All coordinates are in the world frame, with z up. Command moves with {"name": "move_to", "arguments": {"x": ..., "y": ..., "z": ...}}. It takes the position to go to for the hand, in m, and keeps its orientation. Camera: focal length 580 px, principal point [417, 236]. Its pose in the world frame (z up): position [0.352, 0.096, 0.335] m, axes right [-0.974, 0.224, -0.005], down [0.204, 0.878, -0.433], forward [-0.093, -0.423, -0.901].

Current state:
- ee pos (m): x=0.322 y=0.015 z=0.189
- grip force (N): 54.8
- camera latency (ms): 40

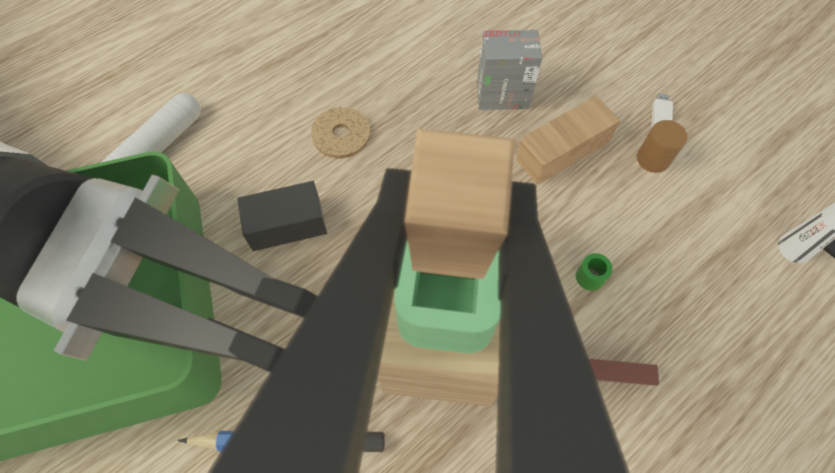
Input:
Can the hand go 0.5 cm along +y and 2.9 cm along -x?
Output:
{"name": "move_to", "arguments": {"x": 0.293, "y": 0.020, "z": 0.189}}
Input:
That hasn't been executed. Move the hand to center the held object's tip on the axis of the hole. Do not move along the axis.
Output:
{"name": "move_to", "arguments": {"x": 0.322, "y": 0.014, "z": 0.189}}
